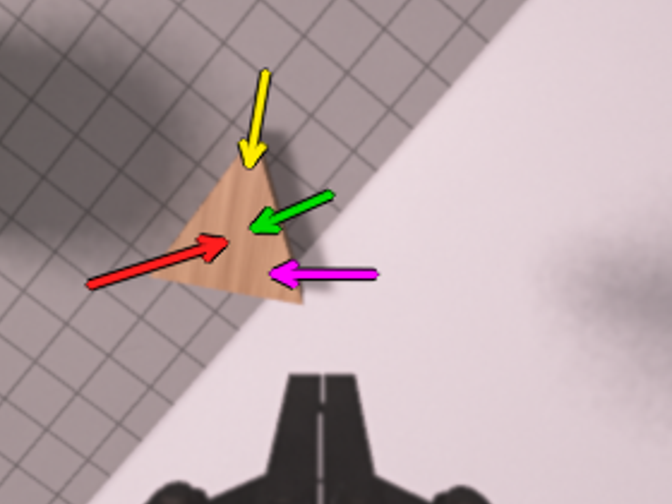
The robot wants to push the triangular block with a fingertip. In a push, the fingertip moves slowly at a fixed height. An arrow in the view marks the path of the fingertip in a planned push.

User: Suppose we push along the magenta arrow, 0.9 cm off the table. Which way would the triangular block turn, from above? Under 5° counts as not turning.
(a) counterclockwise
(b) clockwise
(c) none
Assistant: b
